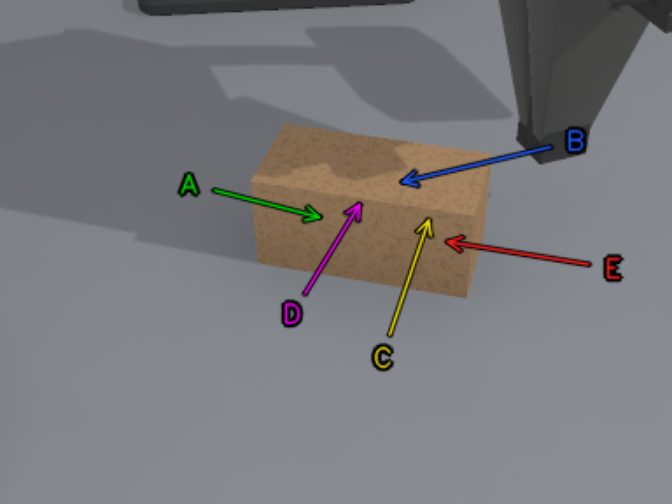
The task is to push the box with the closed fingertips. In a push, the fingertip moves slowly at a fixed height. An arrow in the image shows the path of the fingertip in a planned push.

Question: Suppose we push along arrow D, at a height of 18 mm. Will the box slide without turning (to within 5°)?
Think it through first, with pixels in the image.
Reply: The push goes from (304, 293) to (359, 204).
In the image, it goes mostly up.
The center of mass is at (373, 209).
The push's line passes left of the center of mass.
Pushing up, left of the center of mass, turns it clockwise.
Answer: No.
